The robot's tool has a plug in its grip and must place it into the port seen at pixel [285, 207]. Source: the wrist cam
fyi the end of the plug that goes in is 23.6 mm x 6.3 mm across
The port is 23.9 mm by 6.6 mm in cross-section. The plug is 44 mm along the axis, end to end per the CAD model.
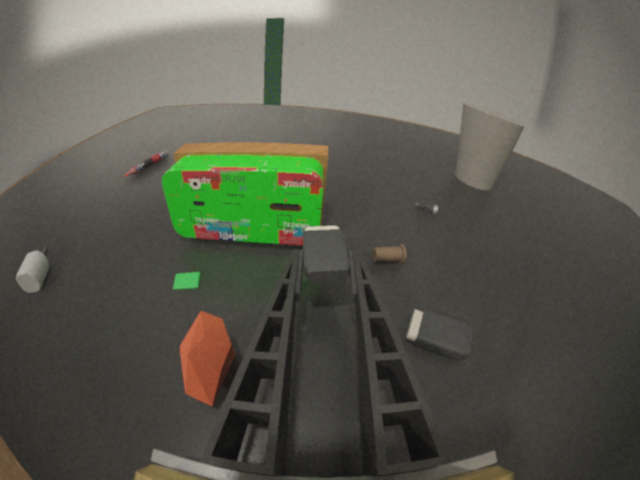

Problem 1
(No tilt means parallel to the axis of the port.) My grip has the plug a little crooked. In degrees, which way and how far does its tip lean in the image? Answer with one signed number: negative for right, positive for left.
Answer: 5°
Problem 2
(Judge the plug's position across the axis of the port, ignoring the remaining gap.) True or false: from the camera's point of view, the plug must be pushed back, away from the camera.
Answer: False
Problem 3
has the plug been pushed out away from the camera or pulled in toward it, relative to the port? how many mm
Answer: pushed out away from the camera, 4.6 mm
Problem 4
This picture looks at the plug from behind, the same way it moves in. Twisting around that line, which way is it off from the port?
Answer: Counterclockwise.
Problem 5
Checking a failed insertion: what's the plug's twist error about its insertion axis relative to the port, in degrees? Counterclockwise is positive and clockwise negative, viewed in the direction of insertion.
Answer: 4°
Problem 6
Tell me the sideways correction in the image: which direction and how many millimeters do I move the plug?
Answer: Left, 27.2 mm
